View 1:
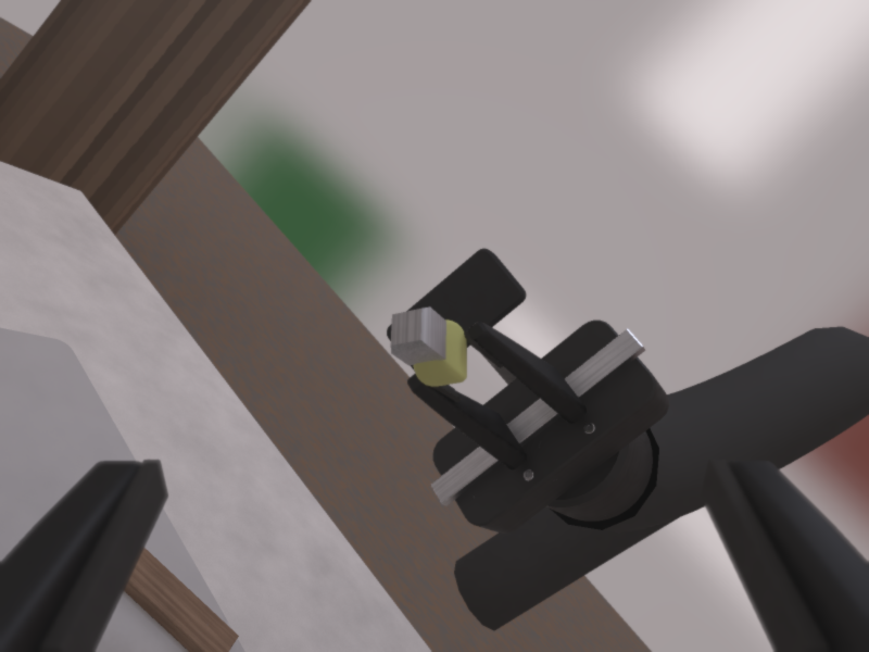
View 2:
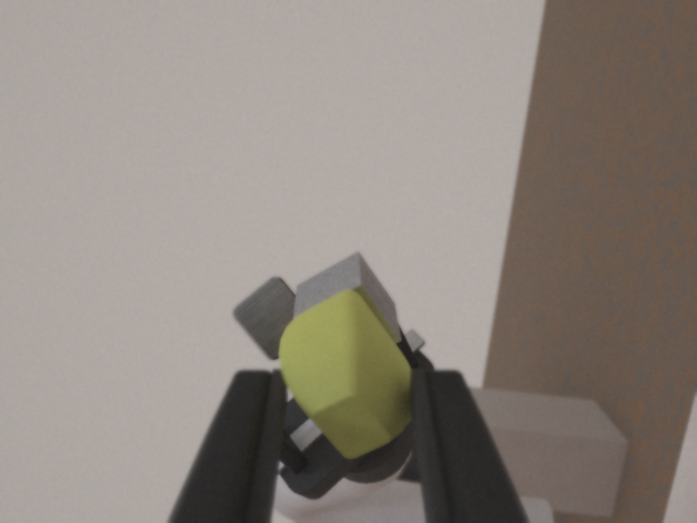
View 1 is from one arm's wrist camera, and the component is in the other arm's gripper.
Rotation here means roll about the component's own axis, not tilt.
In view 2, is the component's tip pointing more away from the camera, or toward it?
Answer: away

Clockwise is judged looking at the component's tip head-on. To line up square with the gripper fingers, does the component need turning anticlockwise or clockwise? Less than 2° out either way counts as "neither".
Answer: anticlockwise

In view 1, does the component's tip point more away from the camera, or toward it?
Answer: toward
